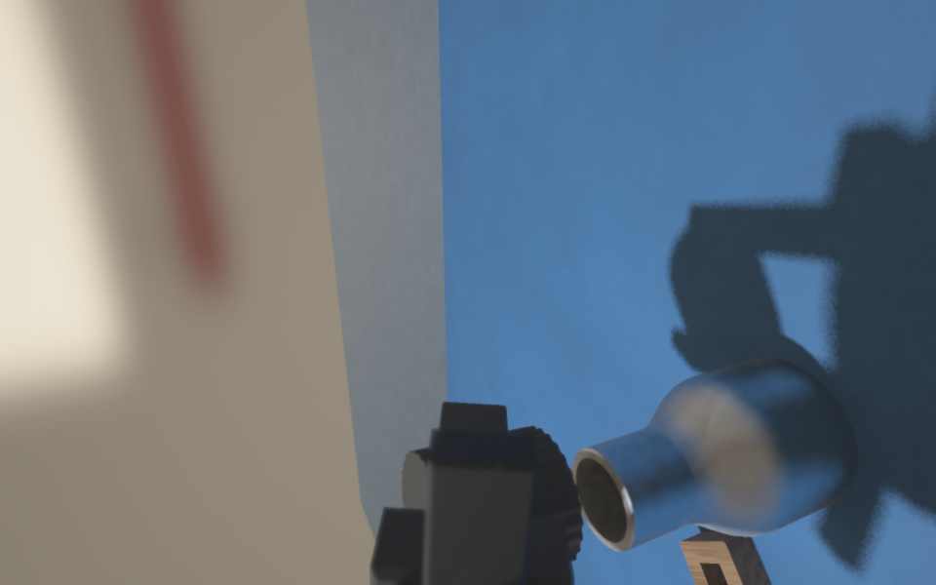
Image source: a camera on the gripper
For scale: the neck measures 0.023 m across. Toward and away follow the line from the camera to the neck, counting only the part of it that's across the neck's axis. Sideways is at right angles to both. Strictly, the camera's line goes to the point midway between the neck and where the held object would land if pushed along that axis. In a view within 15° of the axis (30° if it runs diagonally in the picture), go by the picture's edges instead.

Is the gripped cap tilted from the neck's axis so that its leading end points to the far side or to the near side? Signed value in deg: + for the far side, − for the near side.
3.1
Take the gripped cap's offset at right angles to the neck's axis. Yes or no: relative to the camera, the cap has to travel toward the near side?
Yes
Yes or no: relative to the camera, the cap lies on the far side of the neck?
Yes
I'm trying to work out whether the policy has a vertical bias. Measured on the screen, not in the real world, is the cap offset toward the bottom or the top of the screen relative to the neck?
Top
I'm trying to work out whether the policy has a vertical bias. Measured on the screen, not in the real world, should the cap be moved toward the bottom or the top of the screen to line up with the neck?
Bottom
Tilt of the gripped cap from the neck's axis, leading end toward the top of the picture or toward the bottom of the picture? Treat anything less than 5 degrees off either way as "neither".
neither
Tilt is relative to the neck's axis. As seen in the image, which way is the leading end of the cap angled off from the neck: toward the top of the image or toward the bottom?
bottom
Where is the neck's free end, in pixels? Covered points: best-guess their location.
[599, 499]
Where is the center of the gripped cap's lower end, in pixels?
[544, 493]
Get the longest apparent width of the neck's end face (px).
106
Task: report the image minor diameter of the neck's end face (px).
47
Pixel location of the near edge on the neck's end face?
[623, 491]
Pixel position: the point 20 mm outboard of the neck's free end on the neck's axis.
[521, 529]
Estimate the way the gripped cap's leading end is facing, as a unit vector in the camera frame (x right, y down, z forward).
[0.92, -0.09, 0.39]
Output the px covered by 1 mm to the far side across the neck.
2.1
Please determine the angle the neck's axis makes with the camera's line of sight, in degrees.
61.7
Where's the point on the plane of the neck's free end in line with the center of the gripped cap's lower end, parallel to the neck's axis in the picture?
[587, 478]
